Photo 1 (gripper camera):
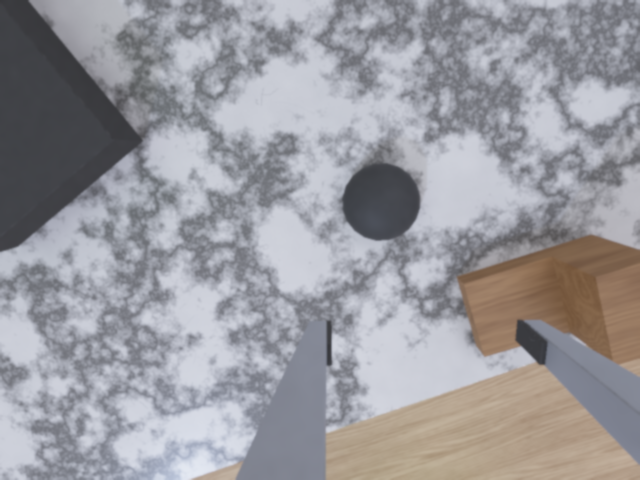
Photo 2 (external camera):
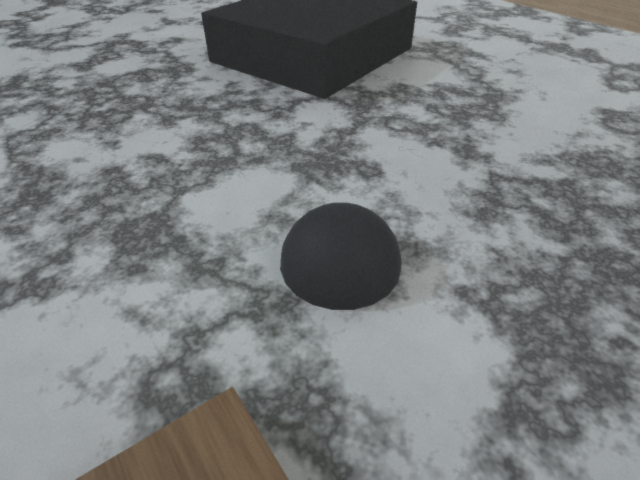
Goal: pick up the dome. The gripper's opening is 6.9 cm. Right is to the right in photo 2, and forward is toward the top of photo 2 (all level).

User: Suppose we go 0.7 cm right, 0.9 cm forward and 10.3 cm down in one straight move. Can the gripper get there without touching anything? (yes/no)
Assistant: yes
